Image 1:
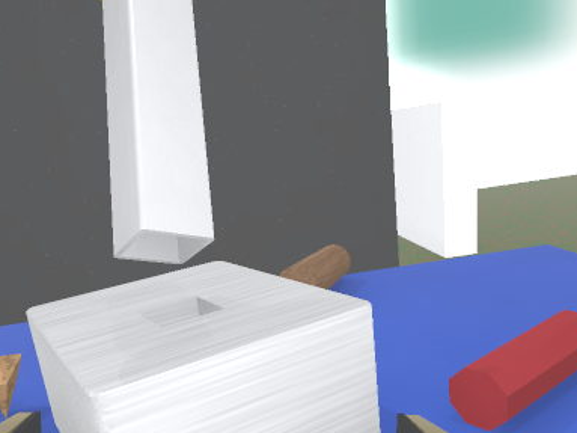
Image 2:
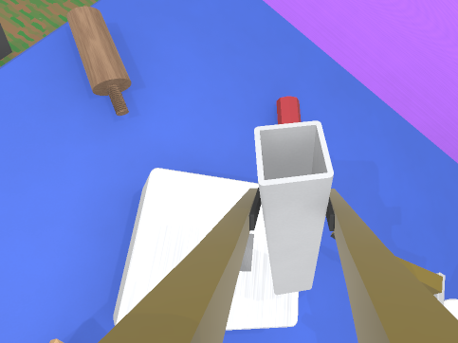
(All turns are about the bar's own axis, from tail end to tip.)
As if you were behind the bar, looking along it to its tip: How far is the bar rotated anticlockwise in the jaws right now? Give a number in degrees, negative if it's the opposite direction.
8

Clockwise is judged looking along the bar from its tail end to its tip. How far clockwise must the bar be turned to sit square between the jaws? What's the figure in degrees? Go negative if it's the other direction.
8

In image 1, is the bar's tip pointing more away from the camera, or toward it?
toward

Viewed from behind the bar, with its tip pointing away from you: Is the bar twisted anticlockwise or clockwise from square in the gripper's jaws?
anticlockwise
